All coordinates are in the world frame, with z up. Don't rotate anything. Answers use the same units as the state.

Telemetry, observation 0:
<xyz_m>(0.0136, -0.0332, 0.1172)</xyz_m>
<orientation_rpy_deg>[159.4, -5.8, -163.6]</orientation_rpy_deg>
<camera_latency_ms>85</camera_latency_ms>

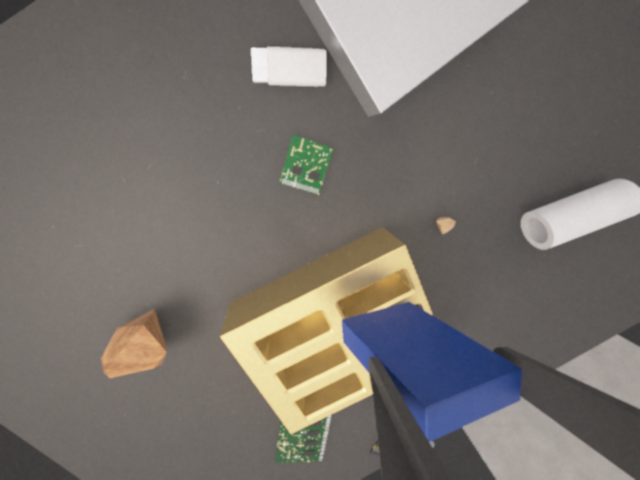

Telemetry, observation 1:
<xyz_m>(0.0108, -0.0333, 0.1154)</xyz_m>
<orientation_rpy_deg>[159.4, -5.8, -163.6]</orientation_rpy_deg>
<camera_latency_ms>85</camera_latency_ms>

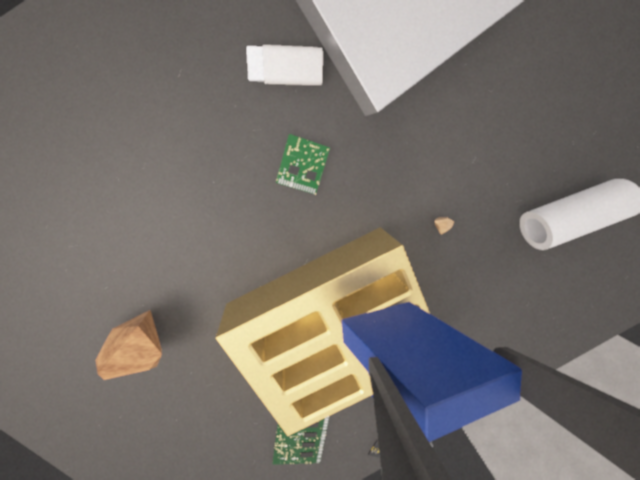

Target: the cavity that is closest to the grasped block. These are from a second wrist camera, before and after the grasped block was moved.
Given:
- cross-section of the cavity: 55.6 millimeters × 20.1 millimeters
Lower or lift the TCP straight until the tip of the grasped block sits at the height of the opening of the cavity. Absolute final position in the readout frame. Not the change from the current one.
(0.0108, -0.0333, 0.0948)
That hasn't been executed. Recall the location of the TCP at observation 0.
(0.0136, -0.0332, 0.1172)
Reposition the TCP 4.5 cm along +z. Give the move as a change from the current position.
(0.0000, 0.0000, 0.0450)
